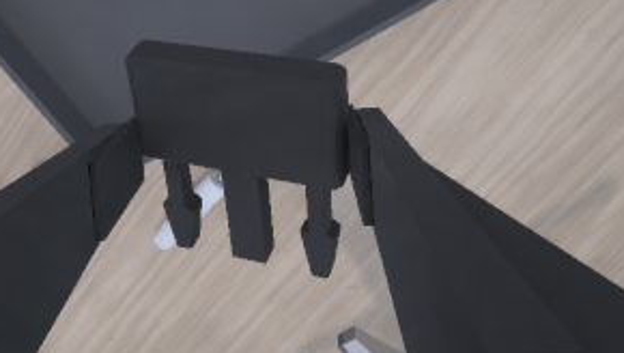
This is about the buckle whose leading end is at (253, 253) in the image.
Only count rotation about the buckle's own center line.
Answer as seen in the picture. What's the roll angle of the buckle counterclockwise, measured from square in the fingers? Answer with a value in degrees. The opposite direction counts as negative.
-20

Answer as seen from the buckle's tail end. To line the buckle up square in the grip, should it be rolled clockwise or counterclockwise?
Counterclockwise
